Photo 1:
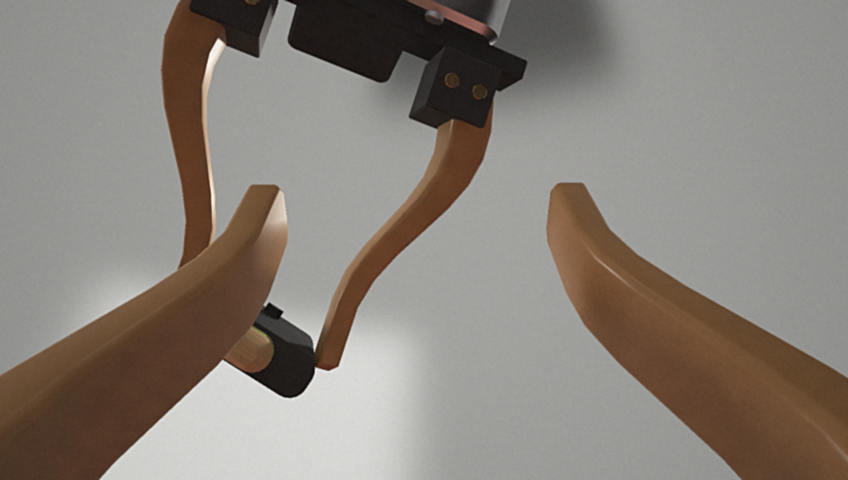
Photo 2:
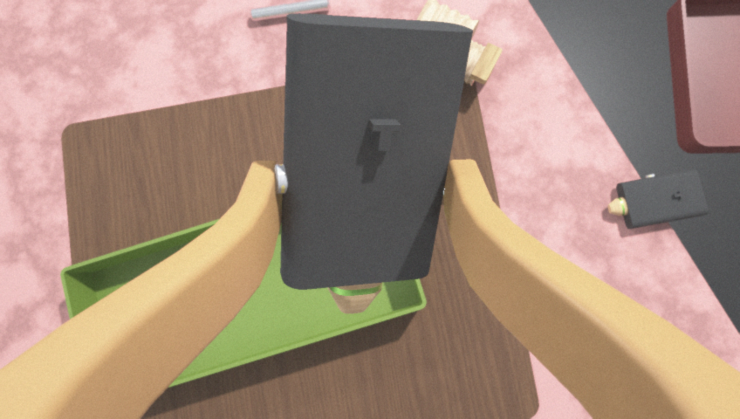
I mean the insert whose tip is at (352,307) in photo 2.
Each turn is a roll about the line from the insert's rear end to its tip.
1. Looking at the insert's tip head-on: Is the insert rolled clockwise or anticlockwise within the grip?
Clockwise
